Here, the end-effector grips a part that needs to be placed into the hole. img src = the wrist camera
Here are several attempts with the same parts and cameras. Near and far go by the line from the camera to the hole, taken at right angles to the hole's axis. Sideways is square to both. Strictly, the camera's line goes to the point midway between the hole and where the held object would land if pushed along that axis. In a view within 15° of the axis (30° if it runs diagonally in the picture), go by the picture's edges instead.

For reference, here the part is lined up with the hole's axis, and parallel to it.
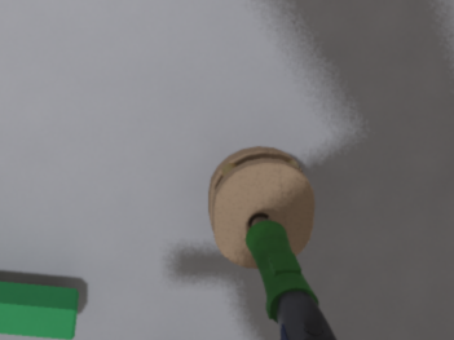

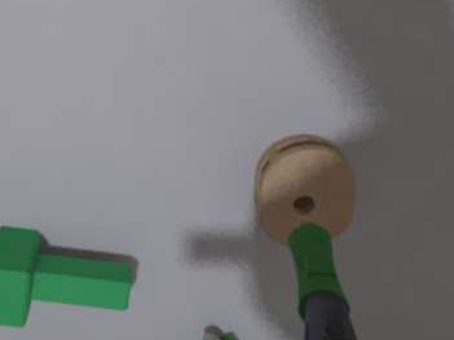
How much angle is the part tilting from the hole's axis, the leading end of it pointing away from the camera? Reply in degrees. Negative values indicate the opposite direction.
5
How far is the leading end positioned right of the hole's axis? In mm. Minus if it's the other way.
-2
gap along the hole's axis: 11 mm

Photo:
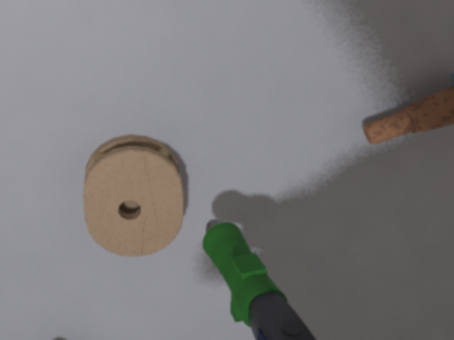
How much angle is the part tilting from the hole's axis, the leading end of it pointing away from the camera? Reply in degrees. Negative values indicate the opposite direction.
-2
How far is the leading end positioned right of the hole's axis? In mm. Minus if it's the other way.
21
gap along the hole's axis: 3 mm
